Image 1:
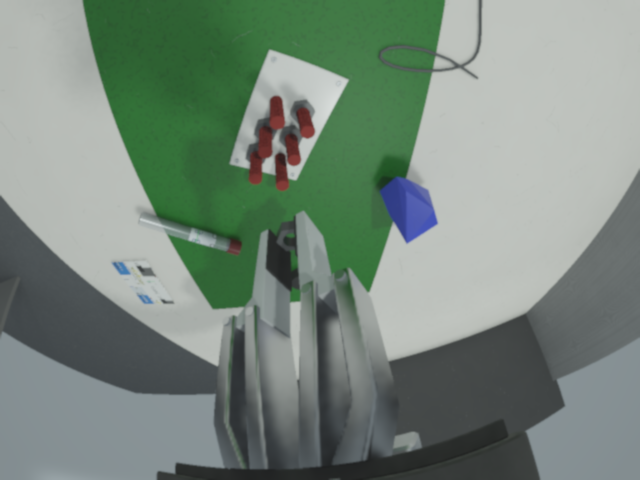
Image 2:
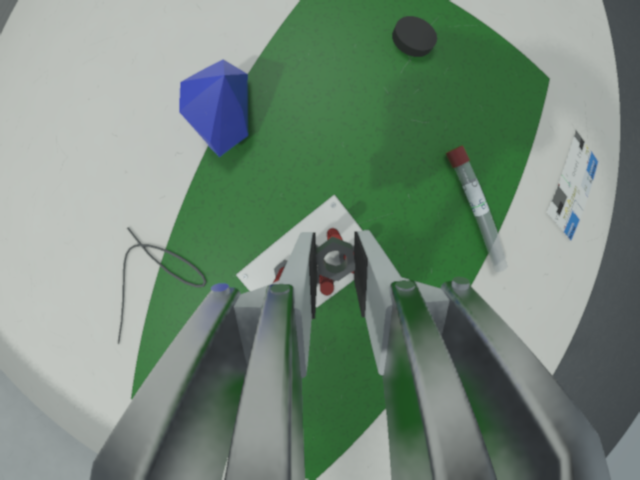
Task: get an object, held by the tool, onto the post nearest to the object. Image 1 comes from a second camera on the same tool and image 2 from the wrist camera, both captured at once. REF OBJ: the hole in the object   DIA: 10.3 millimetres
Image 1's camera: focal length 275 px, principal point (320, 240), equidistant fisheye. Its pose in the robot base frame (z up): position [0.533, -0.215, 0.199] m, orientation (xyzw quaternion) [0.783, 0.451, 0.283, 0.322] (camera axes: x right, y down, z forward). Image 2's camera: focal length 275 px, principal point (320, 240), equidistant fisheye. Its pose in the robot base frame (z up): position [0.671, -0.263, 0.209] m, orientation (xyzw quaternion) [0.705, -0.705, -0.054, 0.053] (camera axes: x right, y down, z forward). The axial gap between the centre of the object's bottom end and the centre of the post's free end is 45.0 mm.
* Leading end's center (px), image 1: (291, 231)
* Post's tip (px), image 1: (282, 186)
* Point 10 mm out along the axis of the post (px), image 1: (283, 194)
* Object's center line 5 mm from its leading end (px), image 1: (291, 236)
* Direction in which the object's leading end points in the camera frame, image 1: [-0.10, -0.66, 0.75]
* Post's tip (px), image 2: (335, 242)
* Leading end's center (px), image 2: (335, 255)
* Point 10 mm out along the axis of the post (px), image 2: (336, 244)
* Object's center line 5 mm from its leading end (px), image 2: (335, 259)
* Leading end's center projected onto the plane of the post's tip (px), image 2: (331, 240)
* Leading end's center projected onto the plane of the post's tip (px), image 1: (286, 185)
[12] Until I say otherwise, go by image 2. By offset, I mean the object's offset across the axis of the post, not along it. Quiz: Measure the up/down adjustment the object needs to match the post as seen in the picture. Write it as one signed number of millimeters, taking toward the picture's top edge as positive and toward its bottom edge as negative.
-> -1 mm
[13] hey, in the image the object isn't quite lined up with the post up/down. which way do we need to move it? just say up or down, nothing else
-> down
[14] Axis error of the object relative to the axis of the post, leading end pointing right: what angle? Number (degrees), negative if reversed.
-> 0.9
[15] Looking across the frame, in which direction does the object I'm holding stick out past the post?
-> To the left.
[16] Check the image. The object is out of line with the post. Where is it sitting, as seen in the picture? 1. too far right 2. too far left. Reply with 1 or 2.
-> 2
